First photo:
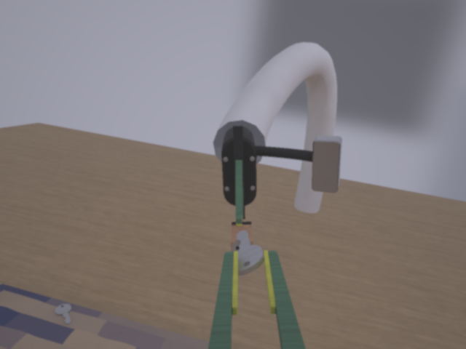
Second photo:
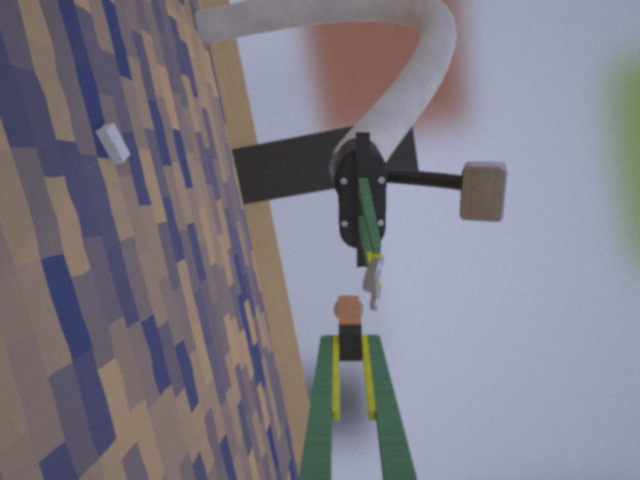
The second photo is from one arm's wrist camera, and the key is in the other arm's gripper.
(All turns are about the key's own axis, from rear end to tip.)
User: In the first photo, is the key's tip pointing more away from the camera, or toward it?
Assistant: away
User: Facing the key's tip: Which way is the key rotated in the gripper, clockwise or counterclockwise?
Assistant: clockwise
